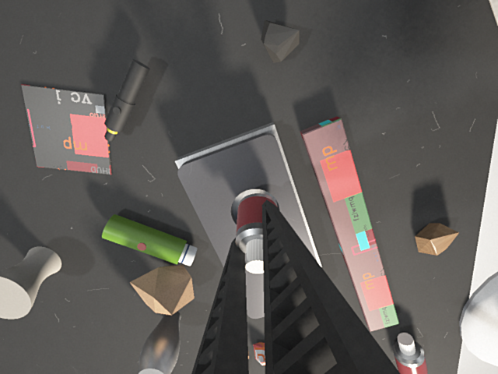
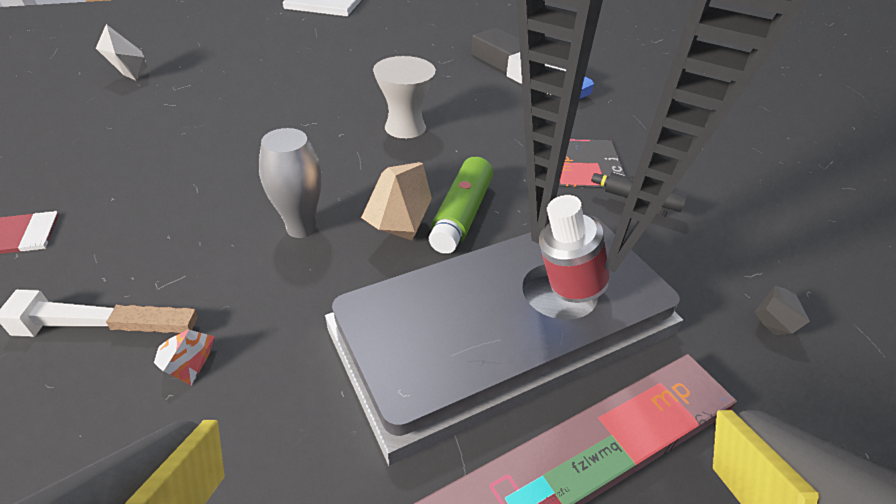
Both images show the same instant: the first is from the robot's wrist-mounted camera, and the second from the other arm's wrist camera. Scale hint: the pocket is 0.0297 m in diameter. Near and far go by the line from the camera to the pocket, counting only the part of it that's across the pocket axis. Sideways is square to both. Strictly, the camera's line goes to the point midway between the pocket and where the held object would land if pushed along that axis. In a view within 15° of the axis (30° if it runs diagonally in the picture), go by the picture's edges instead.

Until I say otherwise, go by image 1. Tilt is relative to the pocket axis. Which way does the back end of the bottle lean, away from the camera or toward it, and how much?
Away from the camera, 20 degrees.

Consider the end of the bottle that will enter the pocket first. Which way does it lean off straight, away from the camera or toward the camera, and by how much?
Toward the camera, 20°

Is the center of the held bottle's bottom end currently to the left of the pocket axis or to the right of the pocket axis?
Right

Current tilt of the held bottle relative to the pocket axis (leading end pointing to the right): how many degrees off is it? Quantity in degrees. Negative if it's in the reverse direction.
3

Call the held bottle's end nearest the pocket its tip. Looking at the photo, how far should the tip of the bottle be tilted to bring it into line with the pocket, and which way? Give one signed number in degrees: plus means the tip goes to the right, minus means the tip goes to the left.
-3°

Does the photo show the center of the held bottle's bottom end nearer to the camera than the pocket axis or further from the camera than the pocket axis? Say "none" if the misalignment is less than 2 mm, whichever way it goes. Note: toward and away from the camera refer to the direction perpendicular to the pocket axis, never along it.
Nearer

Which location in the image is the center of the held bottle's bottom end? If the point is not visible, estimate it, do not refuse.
[257, 204]

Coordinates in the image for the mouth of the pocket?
[255, 211]

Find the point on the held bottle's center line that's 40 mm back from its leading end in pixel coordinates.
[257, 266]

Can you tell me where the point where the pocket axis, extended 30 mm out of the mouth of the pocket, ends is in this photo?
[256, 239]

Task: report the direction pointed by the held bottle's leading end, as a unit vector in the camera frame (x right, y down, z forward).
[0.03, -0.67, 0.74]

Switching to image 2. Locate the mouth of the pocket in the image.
[559, 290]

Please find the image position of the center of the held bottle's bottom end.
[580, 283]

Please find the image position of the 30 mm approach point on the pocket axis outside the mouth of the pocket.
[575, 233]

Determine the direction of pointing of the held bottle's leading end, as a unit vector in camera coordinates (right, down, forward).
[0.30, 0.67, 0.68]

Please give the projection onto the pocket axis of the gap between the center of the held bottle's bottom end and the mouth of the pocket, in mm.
5 mm

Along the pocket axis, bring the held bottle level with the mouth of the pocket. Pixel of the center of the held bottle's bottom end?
[578, 291]

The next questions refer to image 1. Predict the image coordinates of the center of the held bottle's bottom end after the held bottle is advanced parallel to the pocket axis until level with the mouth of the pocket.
[257, 201]

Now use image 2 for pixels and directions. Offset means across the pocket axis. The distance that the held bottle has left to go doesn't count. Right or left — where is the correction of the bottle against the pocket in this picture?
Left

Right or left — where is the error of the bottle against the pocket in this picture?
Right
